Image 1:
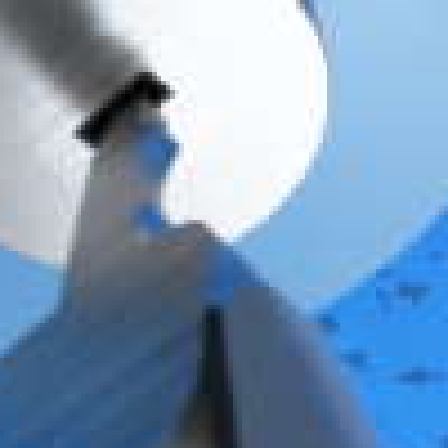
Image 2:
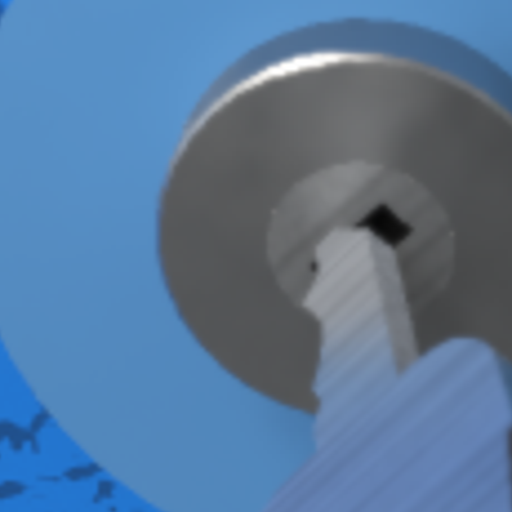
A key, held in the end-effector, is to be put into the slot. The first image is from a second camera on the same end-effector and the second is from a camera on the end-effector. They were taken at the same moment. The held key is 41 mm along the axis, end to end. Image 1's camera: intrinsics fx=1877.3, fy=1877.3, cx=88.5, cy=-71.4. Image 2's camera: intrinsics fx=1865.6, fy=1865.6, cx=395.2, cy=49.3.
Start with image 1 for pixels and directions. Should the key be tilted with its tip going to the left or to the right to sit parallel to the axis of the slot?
Left
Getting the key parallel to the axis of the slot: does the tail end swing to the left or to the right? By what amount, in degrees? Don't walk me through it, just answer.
11° right
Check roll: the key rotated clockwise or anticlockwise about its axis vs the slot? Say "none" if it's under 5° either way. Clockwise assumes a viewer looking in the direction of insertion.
none
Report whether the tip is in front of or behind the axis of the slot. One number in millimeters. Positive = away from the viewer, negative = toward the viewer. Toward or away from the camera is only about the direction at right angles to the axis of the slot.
0
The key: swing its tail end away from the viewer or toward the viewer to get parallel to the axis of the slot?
Away
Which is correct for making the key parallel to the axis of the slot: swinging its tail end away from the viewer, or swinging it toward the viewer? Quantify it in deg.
5° away
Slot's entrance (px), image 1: (124,112)
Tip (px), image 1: (145,117)
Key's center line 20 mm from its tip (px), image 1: (111,301)
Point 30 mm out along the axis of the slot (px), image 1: (172,441)
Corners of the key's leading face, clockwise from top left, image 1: (120,113), (142,96), (169,121), (148,138)
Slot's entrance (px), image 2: (361,248)
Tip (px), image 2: (339,249)
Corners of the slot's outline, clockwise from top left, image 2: (308,266), (382,201), (414,230), (340,294)
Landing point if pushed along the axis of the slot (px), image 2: (340,245)
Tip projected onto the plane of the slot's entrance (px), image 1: (144,113)
